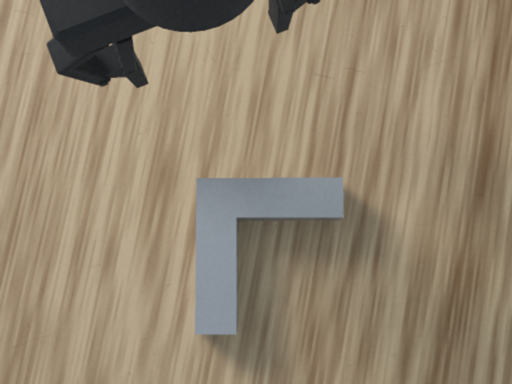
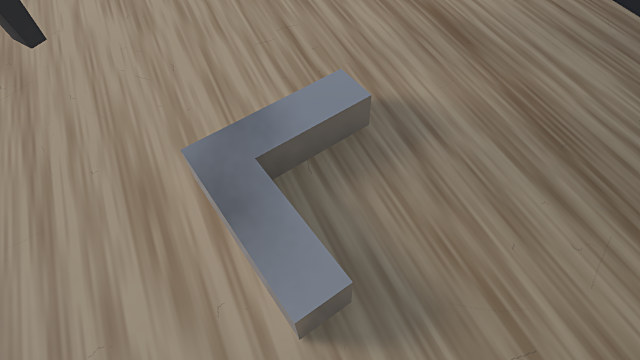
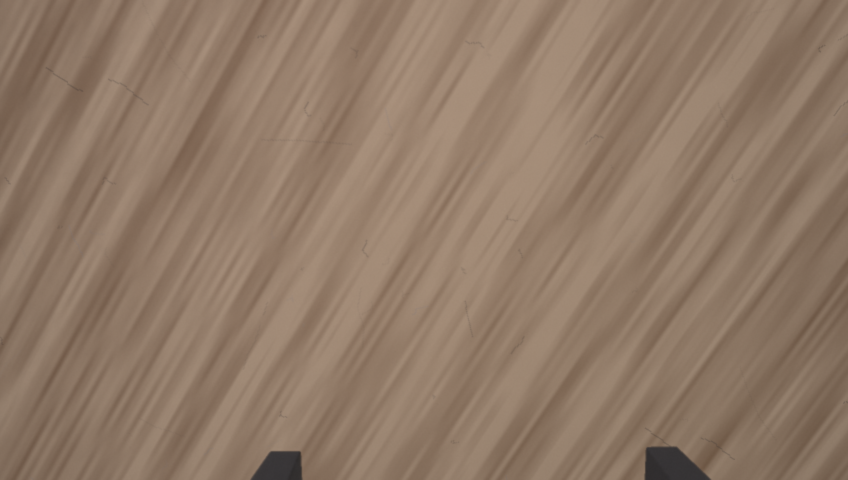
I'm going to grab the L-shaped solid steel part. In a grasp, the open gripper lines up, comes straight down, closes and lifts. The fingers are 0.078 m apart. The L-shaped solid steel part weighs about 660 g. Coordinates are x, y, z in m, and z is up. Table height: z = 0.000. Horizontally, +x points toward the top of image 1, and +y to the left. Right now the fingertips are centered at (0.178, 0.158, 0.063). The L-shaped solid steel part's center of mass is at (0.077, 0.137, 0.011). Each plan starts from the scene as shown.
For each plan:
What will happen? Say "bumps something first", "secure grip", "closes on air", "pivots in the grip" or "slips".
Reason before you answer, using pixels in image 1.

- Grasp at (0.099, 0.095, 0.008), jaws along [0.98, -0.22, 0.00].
Open fingertips: (299, 258) and (325, 139)
Their height above the table: 0.008 m
Way in: clear.
The fingers overlap it by 0.013 m from their tips.
Width at the pads: 0.028 m
Once gripped, the pads press on it about 15° from head-on.
Weight: about 660 g
Center of mass: (246, 232), 0.046 m horizontally from the middle of where it's gripped
That's more twist than the pads can resist.
Answer: pivots in the grip

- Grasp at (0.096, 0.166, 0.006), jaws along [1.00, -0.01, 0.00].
Open fingertips: (199, 265) and (202, 143)
Their height above the table: 0.006 m
Way in: a finger hits the L-shaped solid steel part at (208, 265).
Answer: bumps something first

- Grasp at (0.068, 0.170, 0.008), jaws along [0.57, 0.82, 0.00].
Open fingertips: (144, 212) and (245, 282)
Their height above the table: 0.008 m
Way in: clear.
The fingers overlap it by 0.013 m from their tips.
Width at the pads: 0.031 m
Once gripped, the pads press on it about 20° from head-on.
Weight: about 660 g
Center of mass: (246, 232), 0.027 m horizontally from the middle of where it's gripped
That's more twist than the pads can resist.
Answer: pivots in the grip

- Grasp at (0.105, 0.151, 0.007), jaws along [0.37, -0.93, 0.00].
Open fingertips: (168, 211) and (281, 166)
Their height above the table: 0.007 m
Way in: clear.
The fingers overlap it by 0.014 m from their tips.
They meet a corner or a slope.
That's too steep for friction to hold.
Answer: slips

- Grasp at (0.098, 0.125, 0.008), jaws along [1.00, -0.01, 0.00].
Open fingertips: (264, 261) and (265, 140)
Their height above the table: 0.008 m
Way in: clear.
The fingers overlap it by 0.013 m from their tips.
Width at the pads: 0.024 m
Once gripped, the pads press on it head-on.
Weight: about 660 g
Center of mass: (246, 232), 0.024 m horizontally from the middle of where it's gripped
The pads can hold that.
Answer: secure grip

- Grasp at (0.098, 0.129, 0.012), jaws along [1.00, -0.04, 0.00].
Open fingertips: (255, 261) and (260, 139)
Their height above the table: 0.012 m
Way in: clear.
The fingers overlap it by 0.010 m from their tips.
Width at the pads: 0.024 m
Once gripped, the pads press on it head-on.
Weight: about 660 g
Center of mass: (246, 232), 0.022 m horizontally from the middle of where it's gripped
The pads can hold that.
Answer: secure grip
